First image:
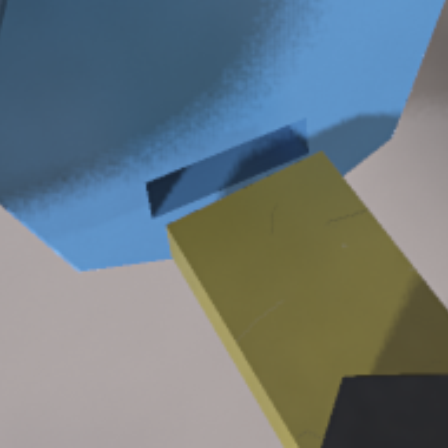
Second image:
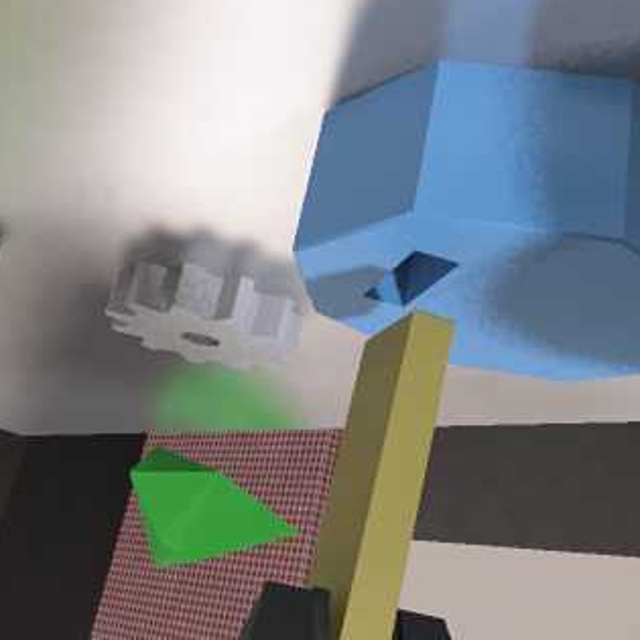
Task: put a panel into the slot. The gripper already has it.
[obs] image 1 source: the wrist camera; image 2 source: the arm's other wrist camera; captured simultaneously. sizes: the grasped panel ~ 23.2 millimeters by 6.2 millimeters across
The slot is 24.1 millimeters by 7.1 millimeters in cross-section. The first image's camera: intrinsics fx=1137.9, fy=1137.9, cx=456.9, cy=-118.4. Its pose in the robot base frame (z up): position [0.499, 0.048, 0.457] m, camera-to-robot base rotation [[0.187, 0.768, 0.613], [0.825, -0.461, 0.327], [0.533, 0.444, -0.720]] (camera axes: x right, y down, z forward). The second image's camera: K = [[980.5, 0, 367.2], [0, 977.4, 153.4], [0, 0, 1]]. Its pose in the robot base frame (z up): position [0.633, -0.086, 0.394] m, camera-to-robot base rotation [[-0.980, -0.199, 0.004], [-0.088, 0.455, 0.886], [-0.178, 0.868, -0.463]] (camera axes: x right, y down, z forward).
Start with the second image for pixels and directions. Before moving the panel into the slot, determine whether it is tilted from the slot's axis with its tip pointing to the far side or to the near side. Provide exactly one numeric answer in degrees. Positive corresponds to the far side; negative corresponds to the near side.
-2

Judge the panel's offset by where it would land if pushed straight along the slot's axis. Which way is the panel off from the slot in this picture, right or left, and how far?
Right, 1 mm

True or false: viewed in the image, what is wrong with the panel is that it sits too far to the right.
True

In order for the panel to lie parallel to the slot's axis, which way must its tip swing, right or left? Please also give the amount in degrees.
left, 3°
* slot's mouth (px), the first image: (230, 167)
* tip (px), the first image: (248, 201)
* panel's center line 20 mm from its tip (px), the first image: (319, 305)
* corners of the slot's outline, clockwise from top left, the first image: (145, 182), (305, 117), (308, 153), (152, 219)
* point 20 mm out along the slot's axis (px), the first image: (290, 263)
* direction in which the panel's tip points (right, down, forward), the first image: [-0.57, -0.47, 0.67]
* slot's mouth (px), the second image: (408, 281)
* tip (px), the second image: (407, 331)
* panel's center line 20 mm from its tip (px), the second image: (377, 467)
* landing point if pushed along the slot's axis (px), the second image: (416, 281)
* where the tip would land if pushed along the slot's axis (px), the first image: (225, 164)

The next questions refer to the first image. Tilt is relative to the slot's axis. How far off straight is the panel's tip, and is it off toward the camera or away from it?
3°, toward the camera

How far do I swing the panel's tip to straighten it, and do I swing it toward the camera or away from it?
3°, away from the camera
